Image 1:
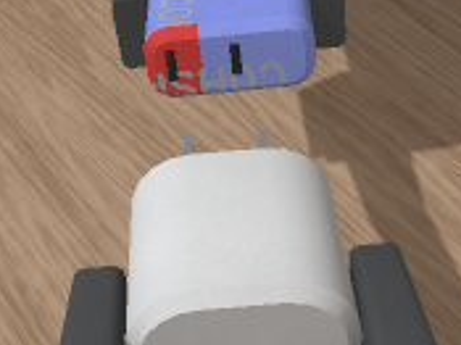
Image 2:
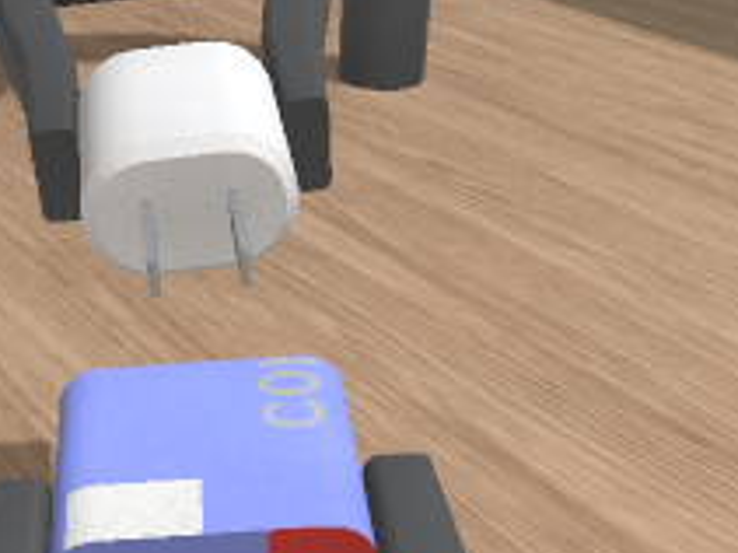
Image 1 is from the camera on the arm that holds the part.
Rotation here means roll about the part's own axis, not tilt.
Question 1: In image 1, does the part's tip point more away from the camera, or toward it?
away
